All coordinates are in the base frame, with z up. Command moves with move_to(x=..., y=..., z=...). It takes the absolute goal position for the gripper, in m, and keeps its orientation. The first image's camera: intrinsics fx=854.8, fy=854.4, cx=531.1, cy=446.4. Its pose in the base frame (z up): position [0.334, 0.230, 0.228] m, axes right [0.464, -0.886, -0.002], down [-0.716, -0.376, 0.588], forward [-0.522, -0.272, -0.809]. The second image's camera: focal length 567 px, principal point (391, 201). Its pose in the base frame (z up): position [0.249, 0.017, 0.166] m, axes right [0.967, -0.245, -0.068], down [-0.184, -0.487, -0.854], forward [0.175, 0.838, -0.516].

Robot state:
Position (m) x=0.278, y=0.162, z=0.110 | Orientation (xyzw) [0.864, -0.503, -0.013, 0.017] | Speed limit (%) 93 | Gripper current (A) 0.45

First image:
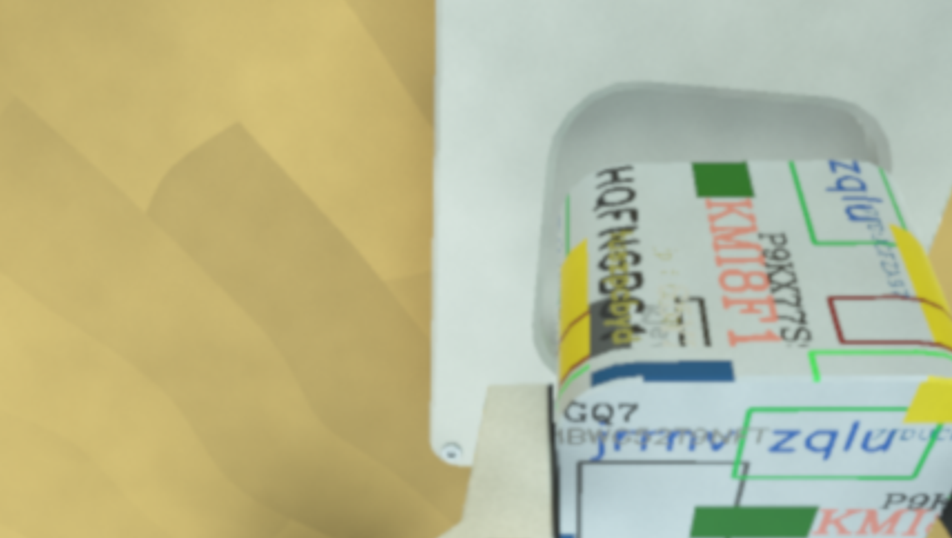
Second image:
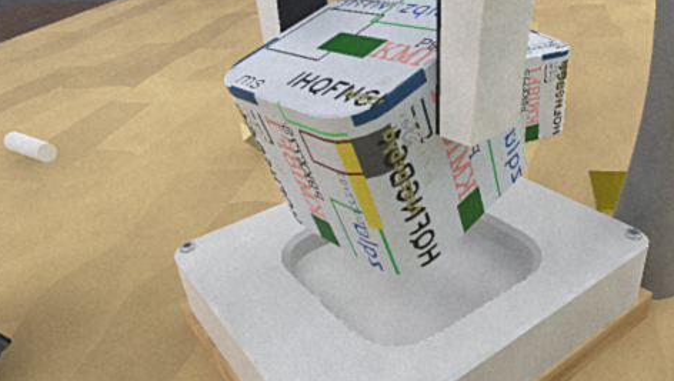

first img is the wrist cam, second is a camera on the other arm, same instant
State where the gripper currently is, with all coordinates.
x=0.278, y=0.162, z=0.110
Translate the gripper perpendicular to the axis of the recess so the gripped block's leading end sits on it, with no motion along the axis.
move_to(x=0.277, y=0.160, z=0.110)
